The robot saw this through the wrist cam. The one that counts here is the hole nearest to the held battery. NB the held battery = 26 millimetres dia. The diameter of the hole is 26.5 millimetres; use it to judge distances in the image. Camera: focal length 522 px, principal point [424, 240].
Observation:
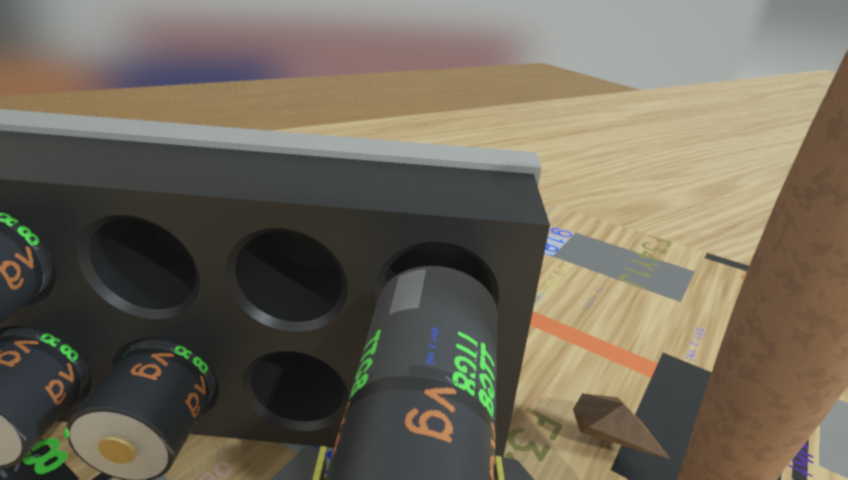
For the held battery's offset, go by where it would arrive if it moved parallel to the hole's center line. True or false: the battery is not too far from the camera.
True

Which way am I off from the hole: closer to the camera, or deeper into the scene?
Closer to the camera.

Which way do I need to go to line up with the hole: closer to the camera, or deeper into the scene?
Deeper into the scene.

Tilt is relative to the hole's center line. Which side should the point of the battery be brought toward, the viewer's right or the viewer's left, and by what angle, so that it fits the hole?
The viewer's left, 3°

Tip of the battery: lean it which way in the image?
Left

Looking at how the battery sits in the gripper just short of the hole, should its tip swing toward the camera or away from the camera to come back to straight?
Its tip should swing 6° away from the camera.
